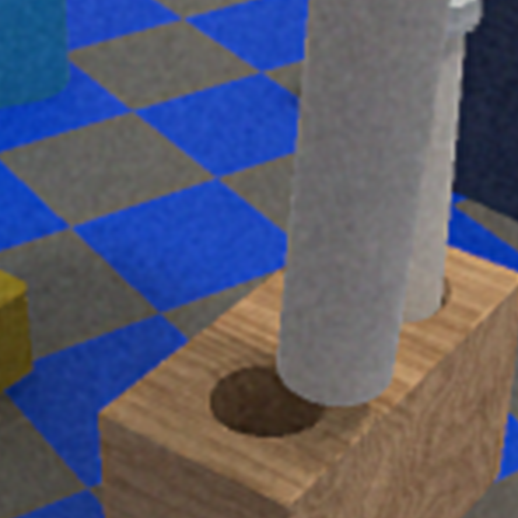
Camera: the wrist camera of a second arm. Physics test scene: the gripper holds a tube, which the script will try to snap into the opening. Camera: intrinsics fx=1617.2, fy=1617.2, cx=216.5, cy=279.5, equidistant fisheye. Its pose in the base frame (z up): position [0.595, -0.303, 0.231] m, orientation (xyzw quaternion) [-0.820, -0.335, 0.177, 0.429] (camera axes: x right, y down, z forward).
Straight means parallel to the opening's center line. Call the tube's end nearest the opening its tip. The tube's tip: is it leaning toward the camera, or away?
away

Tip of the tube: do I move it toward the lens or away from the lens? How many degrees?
Toward the lens, 7°
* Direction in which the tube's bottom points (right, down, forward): [-0.04, 0.75, 0.66]
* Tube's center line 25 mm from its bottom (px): (348, 256)
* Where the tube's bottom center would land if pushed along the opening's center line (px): (332, 411)

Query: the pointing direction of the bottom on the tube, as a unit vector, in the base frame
[-0.11, 0.05, -0.99]
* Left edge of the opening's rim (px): (209, 392)
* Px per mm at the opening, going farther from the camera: 3.6

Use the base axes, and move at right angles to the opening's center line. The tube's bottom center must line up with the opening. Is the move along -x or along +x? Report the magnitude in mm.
11 mm -x

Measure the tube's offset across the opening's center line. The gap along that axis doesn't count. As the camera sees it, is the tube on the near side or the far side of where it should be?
the near side

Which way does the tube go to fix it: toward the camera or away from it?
Away from the camera, 4 mm.
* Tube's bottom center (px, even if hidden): (334, 368)
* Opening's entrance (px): (268, 394)

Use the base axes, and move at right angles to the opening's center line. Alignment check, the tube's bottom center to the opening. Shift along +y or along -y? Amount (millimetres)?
4 mm -y
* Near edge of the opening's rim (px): (265, 432)

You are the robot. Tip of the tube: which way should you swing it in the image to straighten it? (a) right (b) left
a
